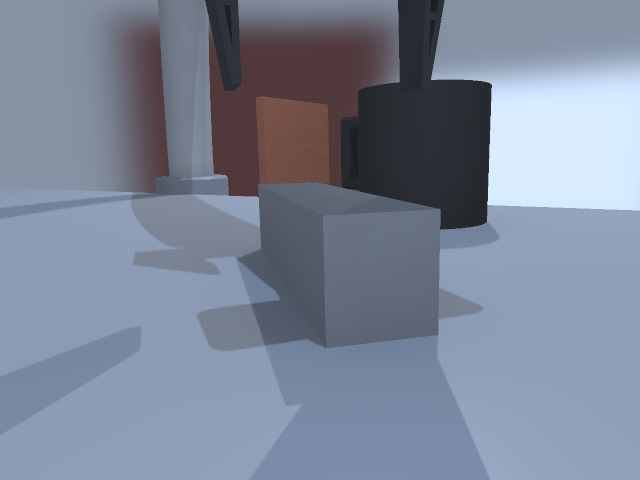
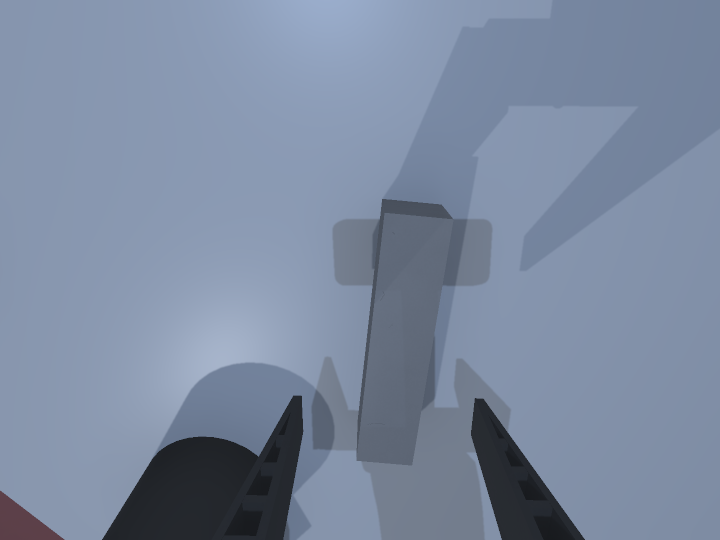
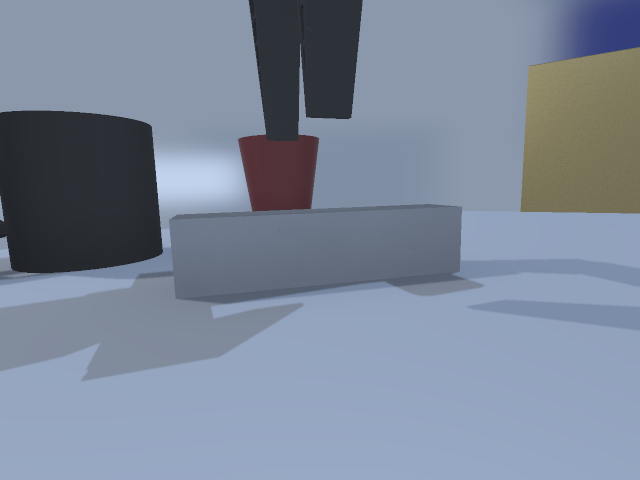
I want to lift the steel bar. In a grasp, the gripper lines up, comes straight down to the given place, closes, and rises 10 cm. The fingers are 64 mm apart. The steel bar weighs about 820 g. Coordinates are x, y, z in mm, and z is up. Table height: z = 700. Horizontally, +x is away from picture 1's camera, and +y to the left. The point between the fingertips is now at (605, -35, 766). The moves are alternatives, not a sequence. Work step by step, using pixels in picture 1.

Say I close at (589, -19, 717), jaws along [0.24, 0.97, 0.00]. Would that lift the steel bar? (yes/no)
Open fingertips: (200, 232) and (383, 235)
Their height above the table: 17 mm
Way in: a finger hits the steel bar at (385, 198).
Answer: no

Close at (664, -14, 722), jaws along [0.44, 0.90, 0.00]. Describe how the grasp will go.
Open fingertips: (231, 199) and (346, 202)
Their height above the table: 22 mm
Way in: clear.
The fingers overlap it by 9 mm from their tips.
They meet a corner or a slope.
That's too steep for friction to hold.
Answer: It slips out as the fingers close.

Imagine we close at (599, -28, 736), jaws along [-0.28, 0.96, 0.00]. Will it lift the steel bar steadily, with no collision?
Open fingertips: (220, 179) and (397, 172)
Their height above the table: 36 mm
Way in: clear.
Between the pads: nothing. They close 6 mm short of it.
Answer: No.

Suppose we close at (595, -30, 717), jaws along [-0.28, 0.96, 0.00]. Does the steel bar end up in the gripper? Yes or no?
Open fingertips: (225, 236) and (403, 224)
Their height above the table: 17 mm
Way in: clear.
The fingers overlap it by 13 mm from their tips.
Width at the pads: 28 mm
Once gripped, the pads press on it head-on.
Weight: about 820 g
Center of mass: (319, 235), 2 mm horizontally from the middle of where it's gripped
The pads can hold that.
Answer: Yes

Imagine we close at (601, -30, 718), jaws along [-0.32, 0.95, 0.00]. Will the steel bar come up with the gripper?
Open fingertips: (230, 232) and (400, 220)
Their height above the table: 18 mm
Way in: clear.
The fingers overlap it by 12 mm from their tips.
Width at the pads: 28 mm
Once gripped, the pads press on it head-on.
Weight: about 820 g
Center of mass: (319, 235), 4 mm horizontally from the middle of where it's gripped
The pads can hold that.
Answer: Yes
